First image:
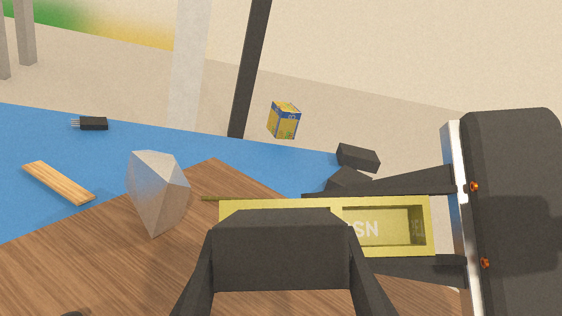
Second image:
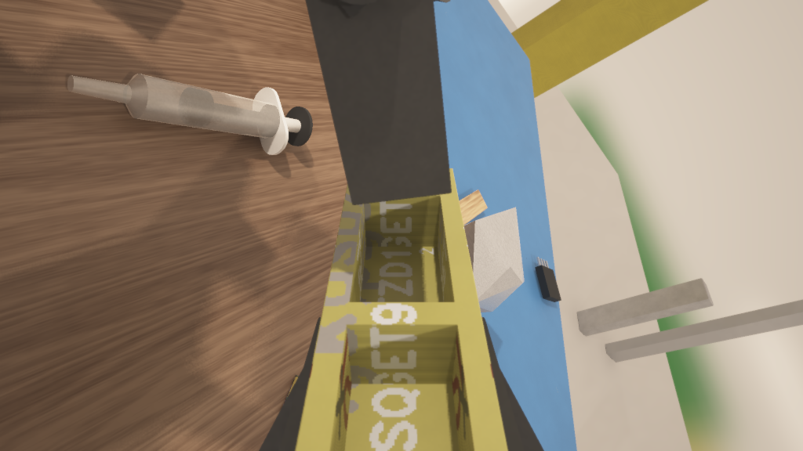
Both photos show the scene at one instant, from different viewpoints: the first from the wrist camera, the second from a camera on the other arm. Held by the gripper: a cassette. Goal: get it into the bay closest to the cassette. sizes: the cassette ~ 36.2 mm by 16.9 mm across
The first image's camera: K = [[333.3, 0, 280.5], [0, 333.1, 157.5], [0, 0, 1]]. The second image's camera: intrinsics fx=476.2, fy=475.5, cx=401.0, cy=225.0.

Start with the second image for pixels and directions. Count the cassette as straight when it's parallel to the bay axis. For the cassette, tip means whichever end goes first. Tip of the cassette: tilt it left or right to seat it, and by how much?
Left by 8°
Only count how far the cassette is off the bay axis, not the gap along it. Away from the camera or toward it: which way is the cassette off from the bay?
away
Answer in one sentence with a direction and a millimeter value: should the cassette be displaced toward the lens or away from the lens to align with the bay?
It should be displaced 4 mm toward the lens.
